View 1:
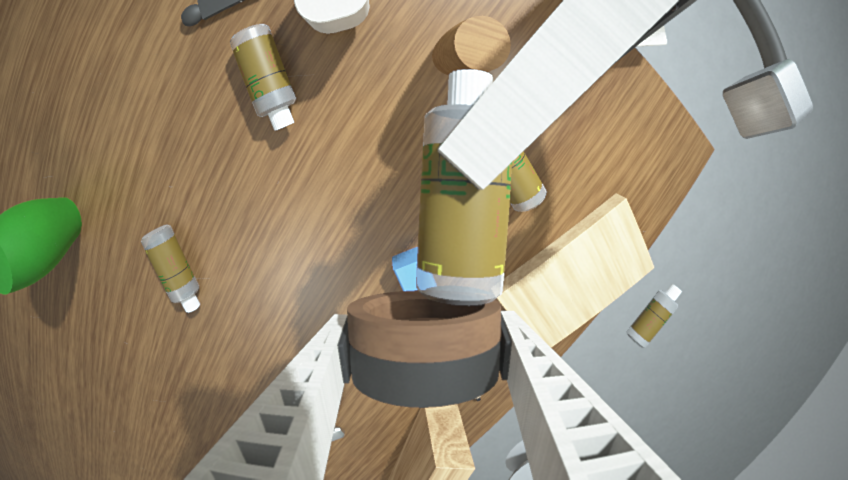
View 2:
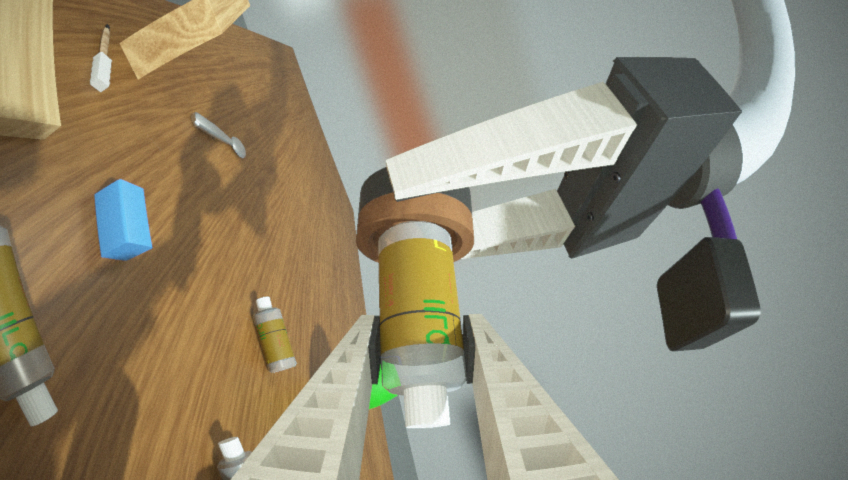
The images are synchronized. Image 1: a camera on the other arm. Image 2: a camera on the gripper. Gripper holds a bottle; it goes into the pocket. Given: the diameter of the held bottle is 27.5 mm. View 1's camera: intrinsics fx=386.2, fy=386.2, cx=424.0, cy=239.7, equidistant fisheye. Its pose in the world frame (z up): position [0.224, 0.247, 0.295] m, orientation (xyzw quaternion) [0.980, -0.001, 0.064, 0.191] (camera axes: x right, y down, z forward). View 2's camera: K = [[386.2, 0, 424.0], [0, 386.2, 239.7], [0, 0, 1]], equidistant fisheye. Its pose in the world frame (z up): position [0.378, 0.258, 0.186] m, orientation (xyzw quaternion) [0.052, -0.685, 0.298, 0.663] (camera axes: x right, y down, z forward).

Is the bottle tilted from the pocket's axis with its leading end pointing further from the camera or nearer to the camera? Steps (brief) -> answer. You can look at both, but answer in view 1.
Leading end at (458, 294)
50 mm back along its center line: (468, 135)
If it were straight, that would be at (455, 136)
The difference has a component of 1.9 px nearer to the camera
At about 0.67 px/mm, that's 1.9 / 0.67 = 2.8 mm
Its tail end leans asin(2.8 / 50) = 3° that way, so its leading end points further from the camera
Answer: further
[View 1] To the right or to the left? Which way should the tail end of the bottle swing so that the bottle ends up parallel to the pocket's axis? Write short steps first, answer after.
Leading end at (458, 294)
50 mm back along its center line: (468, 135)
If it were straight, that would be at (455, 136)
The difference has a component of 11.8 px to the right
At about 3.2 px/mm, that's 11.8 / 3.2 = 3.7 mm
Its tail end leans asin(3.7 / 50) = 4° that way, so its leading end points to the left
Answer: left
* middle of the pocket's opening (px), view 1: (423, 304)
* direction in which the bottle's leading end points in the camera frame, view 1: [-0.05, 0.99, 0.12]
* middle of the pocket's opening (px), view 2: (415, 245)
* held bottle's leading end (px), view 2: (414, 238)
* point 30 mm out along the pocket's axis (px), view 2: (415, 315)
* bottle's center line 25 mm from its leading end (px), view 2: (418, 298)
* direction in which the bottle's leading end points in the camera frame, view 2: [-0.07, -0.84, 0.53]
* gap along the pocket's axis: 2.9 mm
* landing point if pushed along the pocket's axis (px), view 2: (414, 231)
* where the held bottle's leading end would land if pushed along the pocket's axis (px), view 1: (458, 303)
